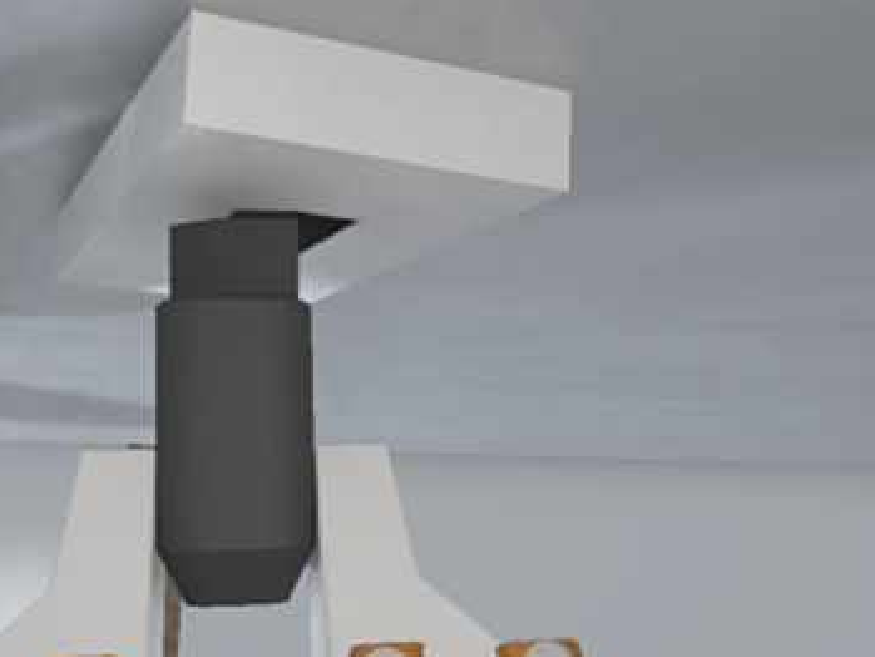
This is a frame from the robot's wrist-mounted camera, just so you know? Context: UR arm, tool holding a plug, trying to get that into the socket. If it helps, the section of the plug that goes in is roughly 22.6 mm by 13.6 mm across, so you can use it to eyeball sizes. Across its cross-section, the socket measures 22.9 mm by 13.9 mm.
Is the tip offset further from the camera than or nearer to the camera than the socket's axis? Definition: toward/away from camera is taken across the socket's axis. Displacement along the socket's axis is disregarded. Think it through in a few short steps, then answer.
Tip at (233, 240), socket at (271, 232)
Gap along the axis ≈ 3.6 mm
Pushed straight in, it lands at (235, 209)
Its miss has a component of 19.7 px nearer to the camera
Scale that way ≈ 2.08 px/mm
Offset = 19.7 / 2.08 = 9.5 mm
Answer: nearer
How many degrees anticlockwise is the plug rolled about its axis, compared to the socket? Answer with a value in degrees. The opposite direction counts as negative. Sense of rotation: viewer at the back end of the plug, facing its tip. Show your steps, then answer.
Across its tip, its midline runs from (172, 240) to (292, 240)
Matched to the socket, that would run from (174, 236) to (289, 243)
So it's rolled about 16° anticlockwise
Answer: 16
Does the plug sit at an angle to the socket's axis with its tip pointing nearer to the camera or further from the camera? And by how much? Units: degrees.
1 deg nearer
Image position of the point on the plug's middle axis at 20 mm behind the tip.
(235, 415)
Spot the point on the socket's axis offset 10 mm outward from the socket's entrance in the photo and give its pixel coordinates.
(267, 312)
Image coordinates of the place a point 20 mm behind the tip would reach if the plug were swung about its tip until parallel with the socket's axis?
(222, 415)
